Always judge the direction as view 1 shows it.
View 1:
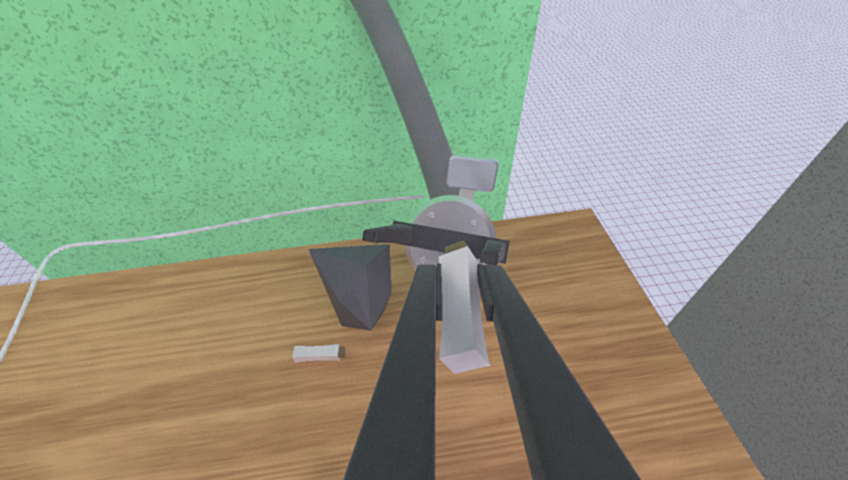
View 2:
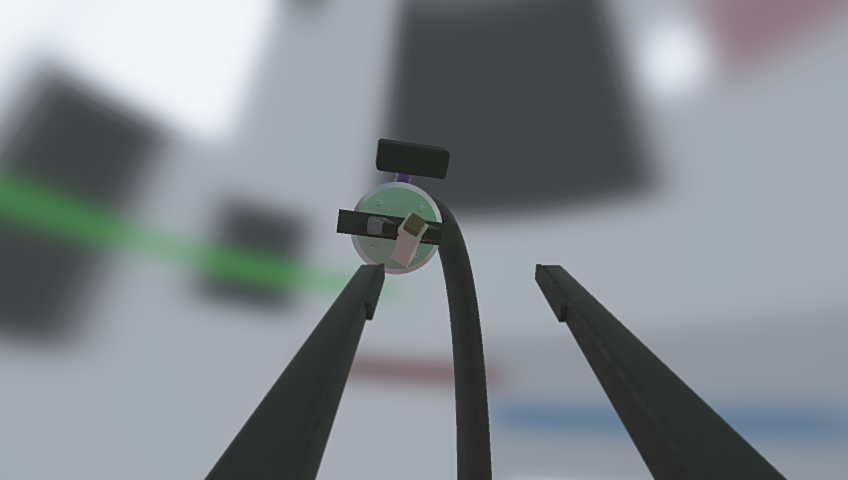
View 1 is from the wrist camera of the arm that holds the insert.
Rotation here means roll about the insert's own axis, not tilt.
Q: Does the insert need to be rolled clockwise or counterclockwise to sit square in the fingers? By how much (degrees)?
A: 27° clockwise
